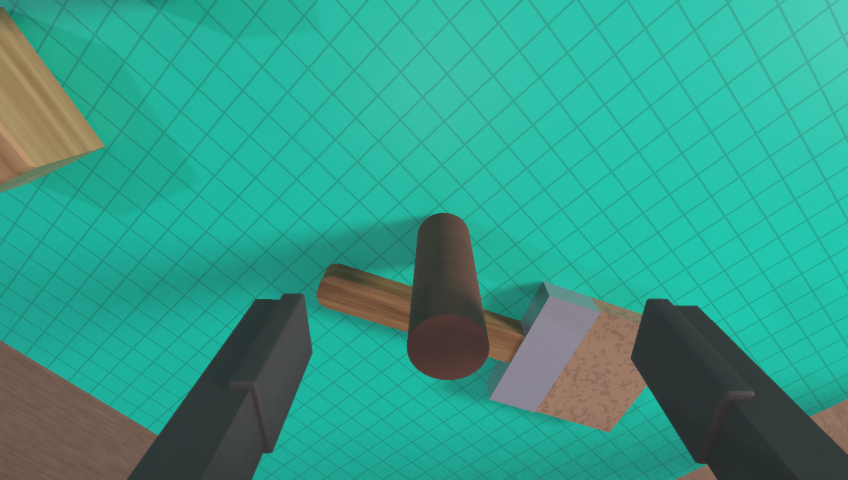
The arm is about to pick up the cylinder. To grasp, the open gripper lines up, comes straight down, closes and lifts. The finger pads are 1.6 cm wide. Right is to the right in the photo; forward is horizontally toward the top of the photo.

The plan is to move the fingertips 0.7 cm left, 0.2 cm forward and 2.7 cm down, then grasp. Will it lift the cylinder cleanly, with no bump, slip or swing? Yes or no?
No
